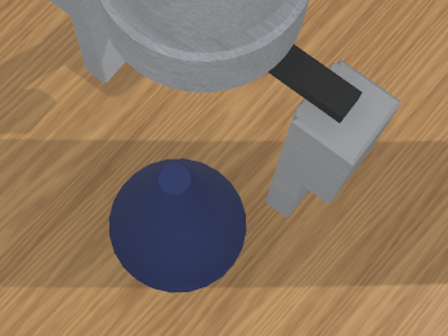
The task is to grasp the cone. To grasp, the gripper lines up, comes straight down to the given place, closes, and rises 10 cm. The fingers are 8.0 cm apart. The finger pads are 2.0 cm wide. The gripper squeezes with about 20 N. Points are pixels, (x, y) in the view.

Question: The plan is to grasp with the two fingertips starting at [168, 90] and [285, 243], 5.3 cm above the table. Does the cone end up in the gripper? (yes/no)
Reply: no
